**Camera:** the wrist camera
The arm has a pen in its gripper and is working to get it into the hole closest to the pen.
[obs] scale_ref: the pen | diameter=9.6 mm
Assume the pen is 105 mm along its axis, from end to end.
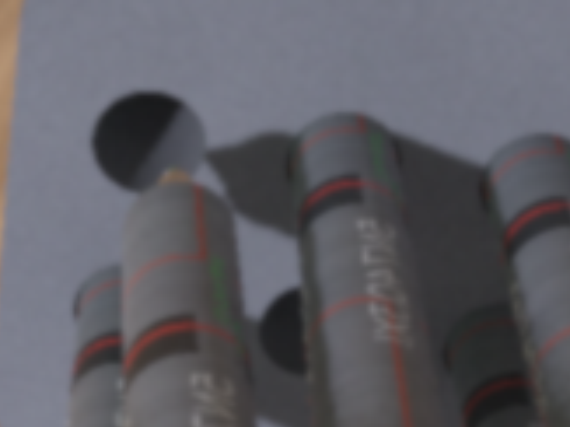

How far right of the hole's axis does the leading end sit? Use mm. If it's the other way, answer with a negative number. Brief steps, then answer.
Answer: Leading end at [175, 170], hole at [148, 143]
Gap along the axis ≈ 5.7 mm
Pushed straight in, it lands at [176, 142]
Its miss has a component of 27.1 px right
Scale that way ≈ 10.99 px/mm
Offset = 27.1 / 10.99 = 2.5 mm
So: 2.5

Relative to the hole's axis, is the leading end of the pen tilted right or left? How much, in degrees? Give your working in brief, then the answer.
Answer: Leading end at [175, 170]
30 mm back along its center line: [186, 347]
If it were straight, that would be at [170, 348]
The difference has a component of 15.1 px right
At about 13.13 px/mm, that's 15.1 / 13.13 = 1.2 mm
Its back end leans asin(1.2 / 30) = 2° that way, so its leading end points left
So: 2 deg left

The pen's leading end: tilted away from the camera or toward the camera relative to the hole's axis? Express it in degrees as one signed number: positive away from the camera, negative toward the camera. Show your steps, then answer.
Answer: If it were straight, the pen would be seen about 27° from end-on
It's seen about 27° from end-on
Its back end leans 27 - 27 = 0°
So: 0
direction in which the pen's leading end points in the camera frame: [0.00, -0.54, 0.84]
